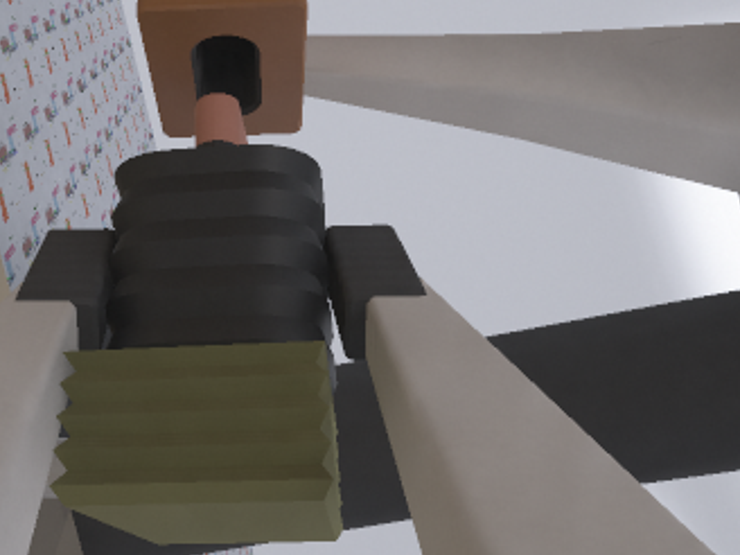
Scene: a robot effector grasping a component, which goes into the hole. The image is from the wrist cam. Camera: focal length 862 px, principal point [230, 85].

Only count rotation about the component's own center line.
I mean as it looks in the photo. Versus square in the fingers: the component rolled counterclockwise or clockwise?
counterclockwise

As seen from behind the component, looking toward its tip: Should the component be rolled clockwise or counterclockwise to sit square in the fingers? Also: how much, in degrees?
8° clockwise

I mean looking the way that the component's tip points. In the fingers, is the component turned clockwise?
no
